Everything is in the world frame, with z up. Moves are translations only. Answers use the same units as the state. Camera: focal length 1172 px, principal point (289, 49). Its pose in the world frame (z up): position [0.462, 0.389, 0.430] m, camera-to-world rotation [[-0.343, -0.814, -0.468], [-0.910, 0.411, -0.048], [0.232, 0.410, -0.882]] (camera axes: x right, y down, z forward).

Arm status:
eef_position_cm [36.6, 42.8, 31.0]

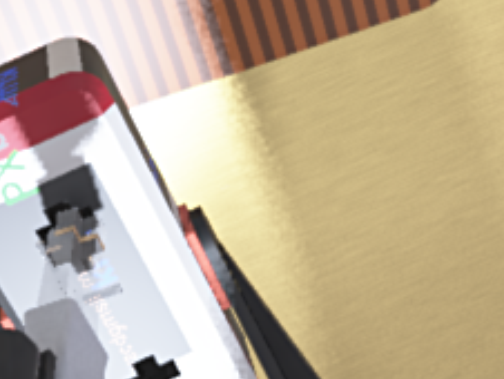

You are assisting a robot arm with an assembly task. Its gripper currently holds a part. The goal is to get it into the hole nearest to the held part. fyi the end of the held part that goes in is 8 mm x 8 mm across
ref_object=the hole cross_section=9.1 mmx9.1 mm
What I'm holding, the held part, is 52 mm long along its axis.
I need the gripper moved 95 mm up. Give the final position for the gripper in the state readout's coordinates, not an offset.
[36.6, 42.8, 40.5]

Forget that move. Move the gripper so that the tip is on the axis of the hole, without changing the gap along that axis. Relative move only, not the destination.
[0.0, 0.2, 0.0]
